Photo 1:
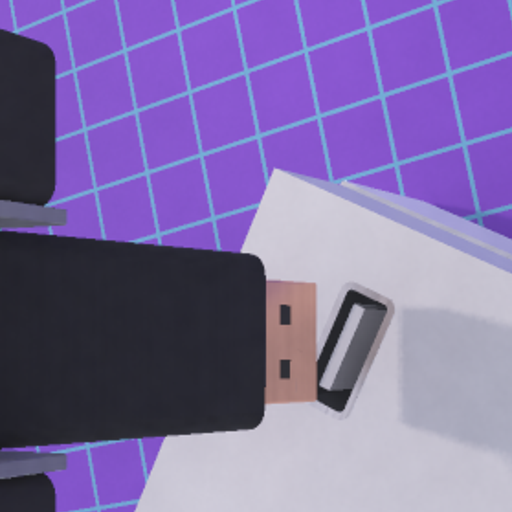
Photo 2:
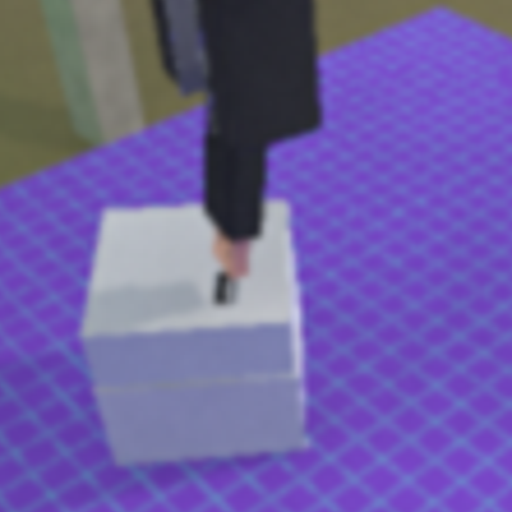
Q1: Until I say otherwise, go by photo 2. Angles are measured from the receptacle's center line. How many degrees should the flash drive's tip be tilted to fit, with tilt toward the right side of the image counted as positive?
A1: 9°
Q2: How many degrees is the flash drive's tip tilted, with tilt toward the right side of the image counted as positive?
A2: -9°
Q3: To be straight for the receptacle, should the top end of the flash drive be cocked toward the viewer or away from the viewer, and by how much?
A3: Toward the viewer, 3°
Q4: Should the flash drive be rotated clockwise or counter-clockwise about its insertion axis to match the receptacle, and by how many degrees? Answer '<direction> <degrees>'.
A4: clockwise 25
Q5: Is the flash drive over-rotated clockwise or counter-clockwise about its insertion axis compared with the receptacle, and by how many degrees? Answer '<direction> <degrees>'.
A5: counter-clockwise 25
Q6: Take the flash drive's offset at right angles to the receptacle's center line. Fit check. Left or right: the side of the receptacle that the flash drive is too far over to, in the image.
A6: Right
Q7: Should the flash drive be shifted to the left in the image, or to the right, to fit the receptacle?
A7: It should be shifted to the left.
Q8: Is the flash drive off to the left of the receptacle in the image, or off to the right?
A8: It's off to the right.
